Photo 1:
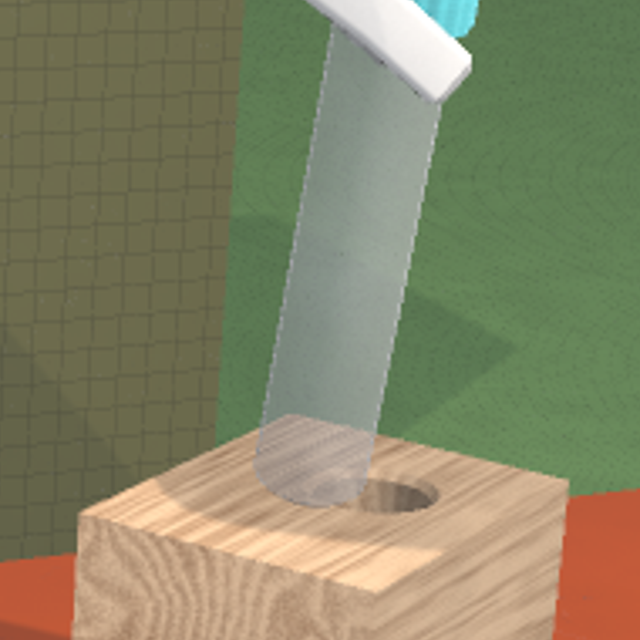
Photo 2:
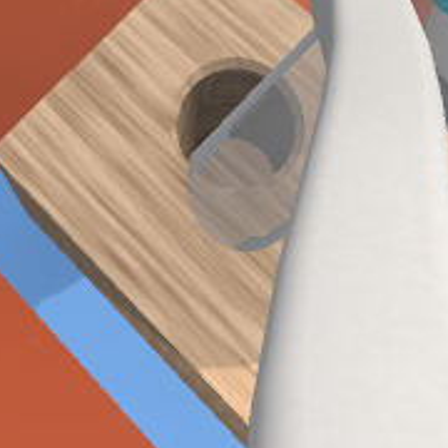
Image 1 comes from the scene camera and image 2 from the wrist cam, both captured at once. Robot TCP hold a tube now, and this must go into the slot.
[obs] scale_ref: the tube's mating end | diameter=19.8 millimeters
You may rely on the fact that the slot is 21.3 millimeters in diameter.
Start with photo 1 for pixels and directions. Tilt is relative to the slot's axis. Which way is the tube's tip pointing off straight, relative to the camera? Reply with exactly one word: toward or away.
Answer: away
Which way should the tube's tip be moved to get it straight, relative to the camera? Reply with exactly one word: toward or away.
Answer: toward
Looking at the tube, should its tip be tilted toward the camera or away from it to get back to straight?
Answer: toward
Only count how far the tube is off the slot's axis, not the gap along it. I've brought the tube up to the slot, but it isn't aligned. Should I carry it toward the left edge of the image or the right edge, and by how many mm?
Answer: The right edge, 11.1 mm
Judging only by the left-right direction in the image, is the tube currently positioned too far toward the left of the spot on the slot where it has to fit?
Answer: Yes
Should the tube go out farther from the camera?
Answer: Yes
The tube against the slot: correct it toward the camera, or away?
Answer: away
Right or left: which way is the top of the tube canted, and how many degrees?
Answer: Right, 5 degrees
